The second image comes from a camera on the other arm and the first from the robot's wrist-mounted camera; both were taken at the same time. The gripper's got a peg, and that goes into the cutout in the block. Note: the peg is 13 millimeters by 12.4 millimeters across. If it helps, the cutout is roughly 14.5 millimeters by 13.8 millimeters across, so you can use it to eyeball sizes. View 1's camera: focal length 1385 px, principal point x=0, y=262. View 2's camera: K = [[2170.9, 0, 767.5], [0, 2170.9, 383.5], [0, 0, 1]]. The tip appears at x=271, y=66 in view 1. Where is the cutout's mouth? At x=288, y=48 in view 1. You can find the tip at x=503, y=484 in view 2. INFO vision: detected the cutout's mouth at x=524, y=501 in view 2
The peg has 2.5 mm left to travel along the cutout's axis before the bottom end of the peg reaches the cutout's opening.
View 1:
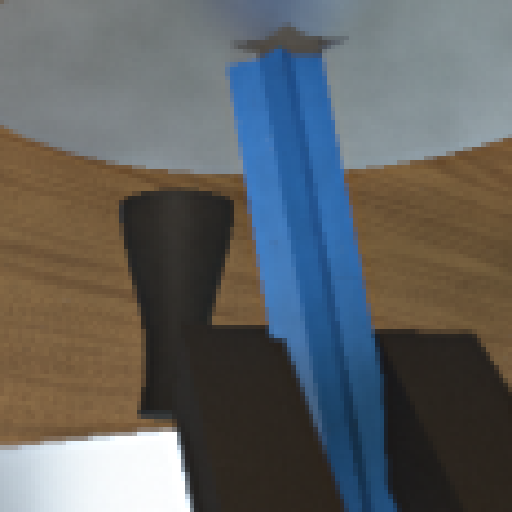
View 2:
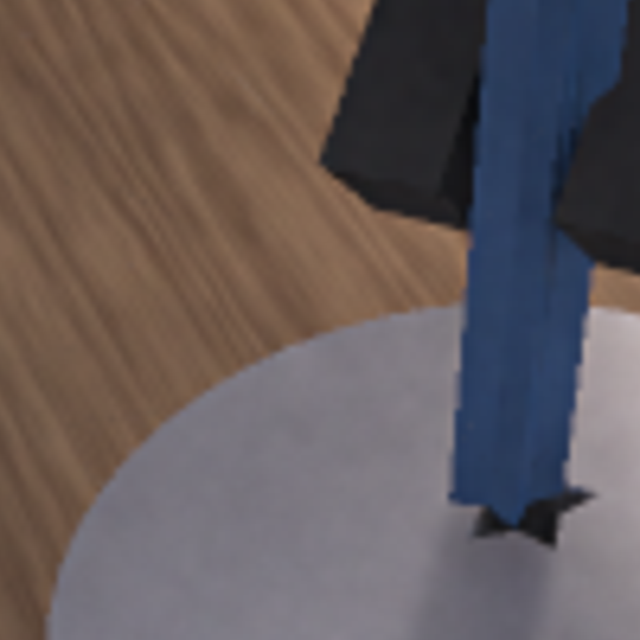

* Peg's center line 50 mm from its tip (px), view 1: x=335, y=434
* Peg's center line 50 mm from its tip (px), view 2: x=539, y=132
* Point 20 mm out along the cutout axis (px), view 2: x=512, y=369
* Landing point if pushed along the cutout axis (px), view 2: x=504, y=499
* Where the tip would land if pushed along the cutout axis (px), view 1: x=271, y=49
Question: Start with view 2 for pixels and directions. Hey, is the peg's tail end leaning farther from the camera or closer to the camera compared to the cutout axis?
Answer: Closer
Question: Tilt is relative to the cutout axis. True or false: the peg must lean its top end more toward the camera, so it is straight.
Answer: False
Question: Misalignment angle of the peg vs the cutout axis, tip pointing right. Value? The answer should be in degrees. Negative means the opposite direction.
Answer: -7.9
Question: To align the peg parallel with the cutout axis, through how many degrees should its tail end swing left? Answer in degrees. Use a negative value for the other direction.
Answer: 7.9
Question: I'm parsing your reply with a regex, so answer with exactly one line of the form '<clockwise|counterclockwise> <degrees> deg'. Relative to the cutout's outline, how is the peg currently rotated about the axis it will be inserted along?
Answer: clockwise 11.9 deg
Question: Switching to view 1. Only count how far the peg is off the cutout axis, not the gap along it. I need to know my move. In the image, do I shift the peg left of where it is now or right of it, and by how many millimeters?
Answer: Right of it, 2 mm
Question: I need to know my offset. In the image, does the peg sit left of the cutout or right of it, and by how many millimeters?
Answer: Left of it, 2 mm
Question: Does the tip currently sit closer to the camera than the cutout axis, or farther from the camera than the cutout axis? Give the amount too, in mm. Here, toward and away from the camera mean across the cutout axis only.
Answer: 0 mm
